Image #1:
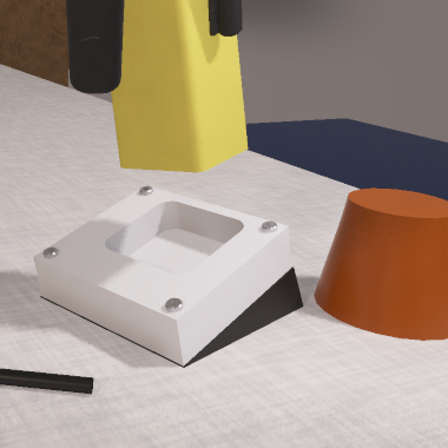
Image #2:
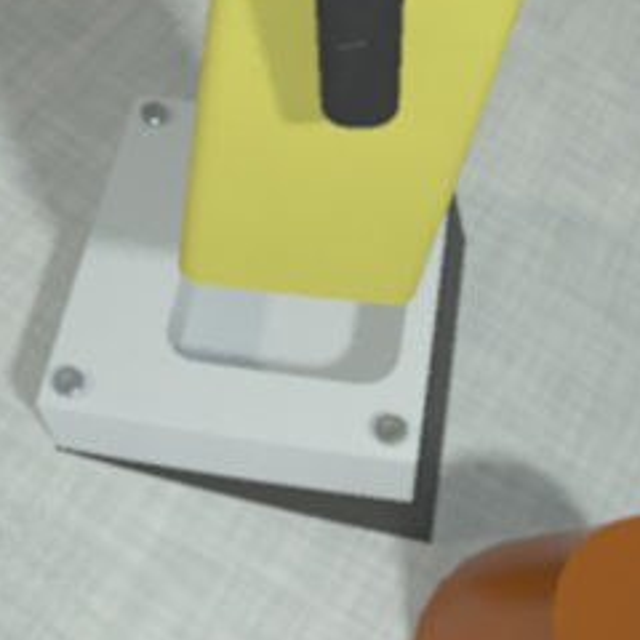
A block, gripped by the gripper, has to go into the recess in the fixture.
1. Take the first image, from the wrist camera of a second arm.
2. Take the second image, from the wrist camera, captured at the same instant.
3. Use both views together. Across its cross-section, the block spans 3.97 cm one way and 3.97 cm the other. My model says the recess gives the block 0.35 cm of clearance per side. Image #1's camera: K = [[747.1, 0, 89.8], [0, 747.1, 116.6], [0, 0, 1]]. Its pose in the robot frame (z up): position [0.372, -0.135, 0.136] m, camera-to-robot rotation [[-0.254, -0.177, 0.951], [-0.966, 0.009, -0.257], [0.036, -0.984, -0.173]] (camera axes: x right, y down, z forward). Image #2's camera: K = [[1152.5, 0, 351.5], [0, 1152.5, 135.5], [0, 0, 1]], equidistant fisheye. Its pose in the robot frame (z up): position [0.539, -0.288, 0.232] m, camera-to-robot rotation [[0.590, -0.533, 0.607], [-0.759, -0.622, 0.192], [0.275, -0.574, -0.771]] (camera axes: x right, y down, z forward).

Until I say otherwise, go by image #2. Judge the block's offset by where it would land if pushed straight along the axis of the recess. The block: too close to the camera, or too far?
Too close
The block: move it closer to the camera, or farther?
Farther
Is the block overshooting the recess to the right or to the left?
right
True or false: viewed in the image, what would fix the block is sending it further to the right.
False
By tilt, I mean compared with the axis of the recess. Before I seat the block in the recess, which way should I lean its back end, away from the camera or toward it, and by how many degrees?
Toward the camera, by 4.7 degrees.
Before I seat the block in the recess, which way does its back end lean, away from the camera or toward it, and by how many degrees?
Away from the camera, by 4.7 degrees.
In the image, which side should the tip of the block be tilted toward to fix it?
Right
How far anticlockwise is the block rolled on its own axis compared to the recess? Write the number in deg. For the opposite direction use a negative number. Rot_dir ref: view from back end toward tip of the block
8.2
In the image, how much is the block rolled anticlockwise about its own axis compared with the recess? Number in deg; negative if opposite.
8.2
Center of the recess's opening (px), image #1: (173, 234)
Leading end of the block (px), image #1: (184, 157)
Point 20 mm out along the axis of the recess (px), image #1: (167, 193)
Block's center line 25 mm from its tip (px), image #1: (177, 97)
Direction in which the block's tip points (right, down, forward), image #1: [0.13, 0.98, 0.16]
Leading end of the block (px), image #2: (300, 203)
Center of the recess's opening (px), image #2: (296, 272)
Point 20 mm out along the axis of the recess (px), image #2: (291, 216)
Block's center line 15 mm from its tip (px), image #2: (313, 144)
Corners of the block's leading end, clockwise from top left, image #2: (196, 109), (407, 136), (416, 307), (175, 281)
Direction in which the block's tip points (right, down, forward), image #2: [-0.18, 0.69, 0.70]
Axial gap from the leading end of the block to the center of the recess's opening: 37 mm
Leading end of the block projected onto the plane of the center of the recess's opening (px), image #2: (307, 310)
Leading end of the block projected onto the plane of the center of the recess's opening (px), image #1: (195, 235)
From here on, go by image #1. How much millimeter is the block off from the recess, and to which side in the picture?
9 mm to the right
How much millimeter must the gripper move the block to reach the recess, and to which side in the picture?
9 mm to the left
